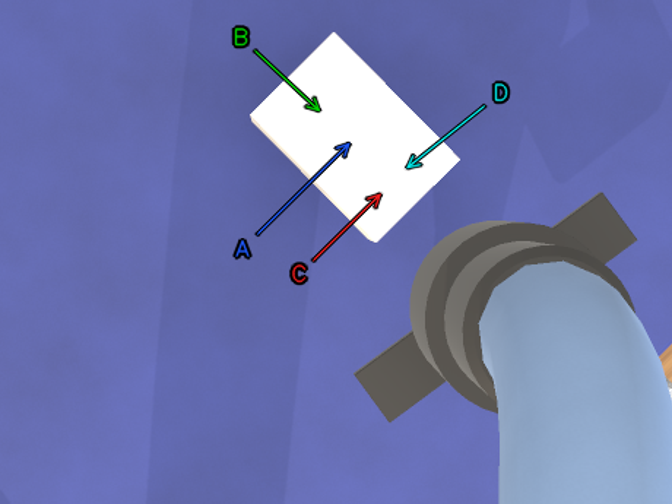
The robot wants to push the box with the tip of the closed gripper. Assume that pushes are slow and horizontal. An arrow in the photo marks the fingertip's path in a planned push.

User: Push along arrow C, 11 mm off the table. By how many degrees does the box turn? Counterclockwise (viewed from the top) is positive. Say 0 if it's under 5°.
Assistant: 33
